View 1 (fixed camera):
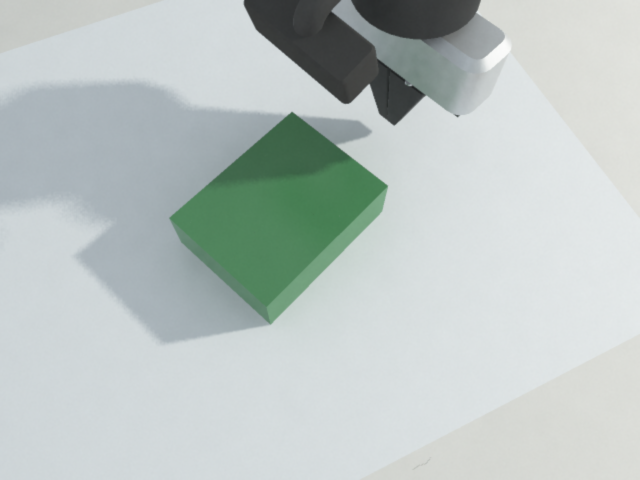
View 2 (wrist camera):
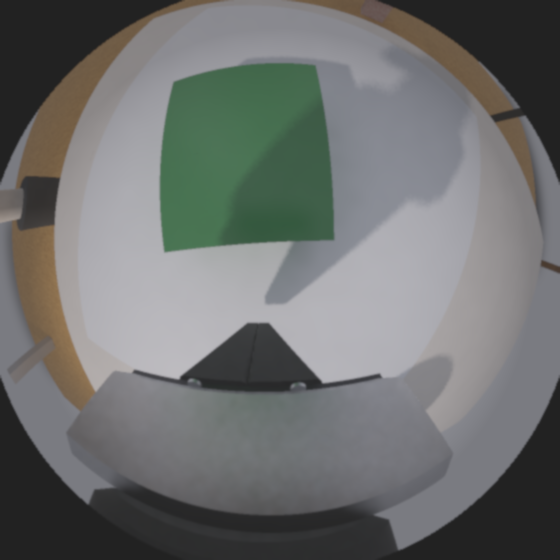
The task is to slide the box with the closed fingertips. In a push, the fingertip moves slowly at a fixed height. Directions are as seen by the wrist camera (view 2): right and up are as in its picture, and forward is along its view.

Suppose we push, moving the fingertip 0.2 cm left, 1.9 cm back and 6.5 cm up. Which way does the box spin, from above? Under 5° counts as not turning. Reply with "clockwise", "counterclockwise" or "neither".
neither
